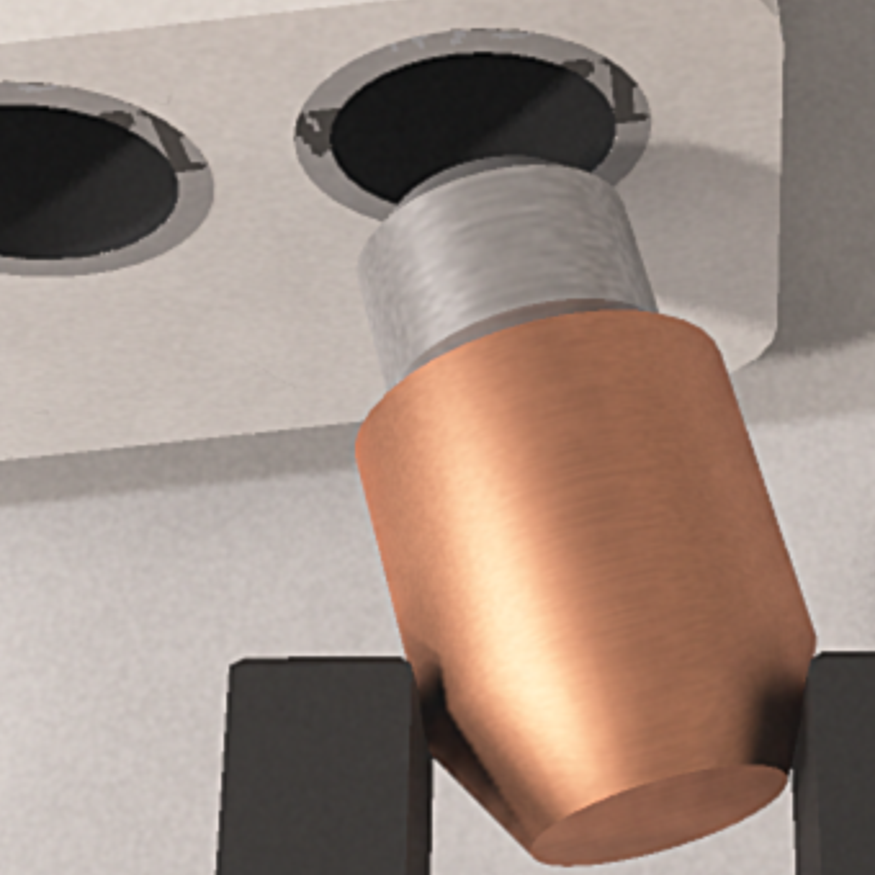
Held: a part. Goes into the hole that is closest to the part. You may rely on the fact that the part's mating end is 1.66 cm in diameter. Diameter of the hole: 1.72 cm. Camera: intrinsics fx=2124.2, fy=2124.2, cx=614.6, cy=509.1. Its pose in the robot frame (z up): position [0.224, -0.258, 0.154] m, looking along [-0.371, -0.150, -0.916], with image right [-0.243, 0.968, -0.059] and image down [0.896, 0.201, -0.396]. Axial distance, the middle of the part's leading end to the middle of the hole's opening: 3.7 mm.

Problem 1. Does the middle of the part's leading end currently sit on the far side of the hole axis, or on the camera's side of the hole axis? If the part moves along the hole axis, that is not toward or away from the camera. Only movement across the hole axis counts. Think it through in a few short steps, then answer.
Tip at (482, 213), hole at (473, 137)
Gap along the axis ≈ 3.7 mm
Pushed straight in, it lands at (478, 161)
Its miss has a component of 24.1 px away from the camera
Scale that way ≈ 9.23 px/mm
Offset = 24.1 / 9.23 = 2.6 mm
=> far side
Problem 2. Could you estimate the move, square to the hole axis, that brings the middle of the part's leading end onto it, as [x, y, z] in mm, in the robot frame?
[0.0, 0.0, 2.6]
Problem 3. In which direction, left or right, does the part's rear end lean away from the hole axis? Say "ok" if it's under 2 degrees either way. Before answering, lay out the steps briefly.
Tip at (482, 213)
30 mm back along its center line: (614, 664)
If it were straight, that would be at (518, 682)
The difference has a component of 97.6 px right
At about 18.23 px/mm, that's 97.6 / 18.23 = 5.4 mm
Its rear end leans asin(5.4 / 30) = 10° that way, so its tip points left
=> right
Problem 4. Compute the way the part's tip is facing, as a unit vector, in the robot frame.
[-0.87, -0.49, 0.00]
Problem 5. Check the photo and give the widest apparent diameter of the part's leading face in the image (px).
192 px
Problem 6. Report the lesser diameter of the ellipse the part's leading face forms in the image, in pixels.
102 px
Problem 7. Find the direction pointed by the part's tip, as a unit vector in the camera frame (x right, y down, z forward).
[-0.27, -0.88, 0.39]
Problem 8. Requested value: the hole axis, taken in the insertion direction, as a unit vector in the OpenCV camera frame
[-0.09, -0.91, 0.40]
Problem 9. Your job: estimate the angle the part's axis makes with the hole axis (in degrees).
10 degrees
